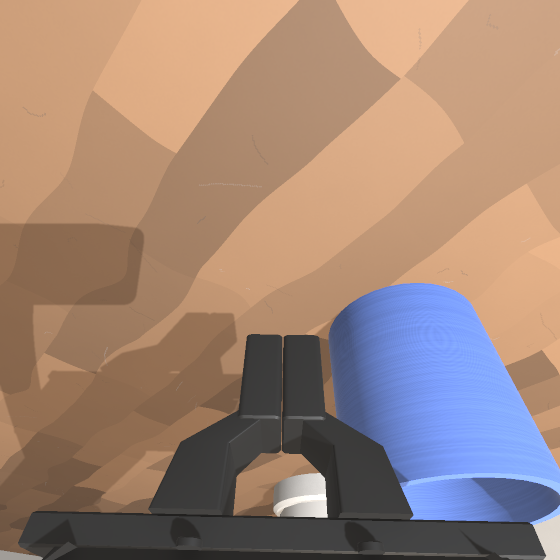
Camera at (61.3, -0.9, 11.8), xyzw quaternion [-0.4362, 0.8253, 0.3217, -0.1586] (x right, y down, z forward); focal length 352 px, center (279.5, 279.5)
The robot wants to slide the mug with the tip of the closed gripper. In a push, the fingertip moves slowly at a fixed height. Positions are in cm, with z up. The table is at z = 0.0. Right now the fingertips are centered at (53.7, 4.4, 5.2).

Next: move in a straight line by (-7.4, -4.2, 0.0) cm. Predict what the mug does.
It slides, and turns clockwise by about 50° (seen from above).

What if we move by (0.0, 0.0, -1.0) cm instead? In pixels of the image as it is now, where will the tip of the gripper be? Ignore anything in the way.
(283, 330)

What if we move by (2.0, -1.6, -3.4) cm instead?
(290, 226)
